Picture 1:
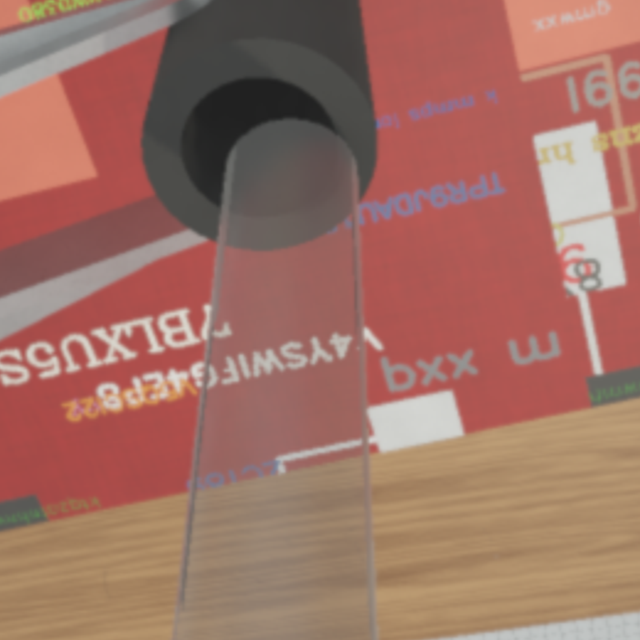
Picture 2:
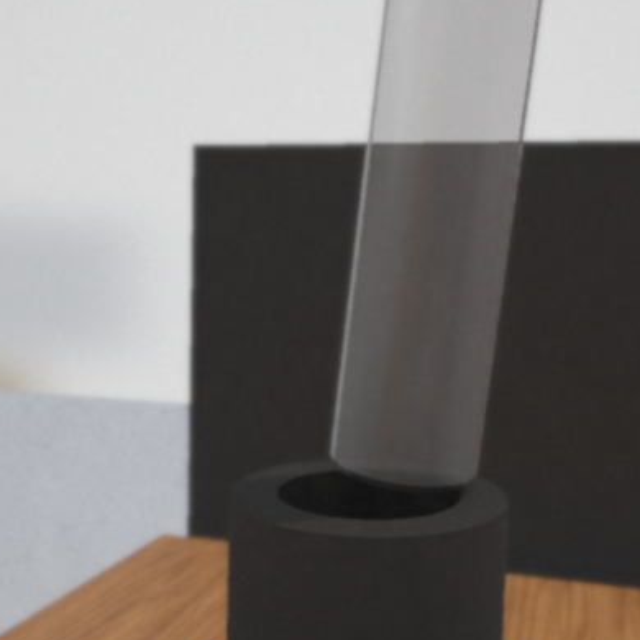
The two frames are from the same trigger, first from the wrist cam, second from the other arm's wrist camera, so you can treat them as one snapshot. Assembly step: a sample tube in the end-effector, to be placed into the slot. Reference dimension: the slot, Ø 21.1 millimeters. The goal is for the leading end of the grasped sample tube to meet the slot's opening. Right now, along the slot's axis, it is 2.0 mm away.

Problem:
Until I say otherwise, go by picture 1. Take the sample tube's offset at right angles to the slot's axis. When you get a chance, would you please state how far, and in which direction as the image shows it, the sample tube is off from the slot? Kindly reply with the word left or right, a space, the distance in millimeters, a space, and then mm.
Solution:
right 4.4 mm
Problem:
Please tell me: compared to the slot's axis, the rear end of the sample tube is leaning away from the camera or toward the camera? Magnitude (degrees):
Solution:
away, 6°
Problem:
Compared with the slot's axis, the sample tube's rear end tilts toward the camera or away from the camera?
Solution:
away
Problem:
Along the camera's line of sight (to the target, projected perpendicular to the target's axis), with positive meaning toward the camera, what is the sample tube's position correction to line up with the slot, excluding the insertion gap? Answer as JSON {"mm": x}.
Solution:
{"mm": 2.0}
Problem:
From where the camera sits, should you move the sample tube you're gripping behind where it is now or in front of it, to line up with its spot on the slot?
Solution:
In front
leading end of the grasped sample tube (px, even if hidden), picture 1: x=291, y=171
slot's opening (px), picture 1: x=259, y=149
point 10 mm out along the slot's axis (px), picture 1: x=257, y=185
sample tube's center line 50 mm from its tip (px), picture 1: x=281, y=458
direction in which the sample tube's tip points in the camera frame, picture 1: [0.03, -0.55, 0.84]
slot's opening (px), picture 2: x=369, y=491
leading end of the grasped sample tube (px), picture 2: x=402, y=469
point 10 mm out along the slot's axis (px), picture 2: x=371, y=405
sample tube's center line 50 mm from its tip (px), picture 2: x=458, y=36
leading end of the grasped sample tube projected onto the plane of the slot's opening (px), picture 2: x=401, y=486
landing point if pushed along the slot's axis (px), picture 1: x=291, y=163
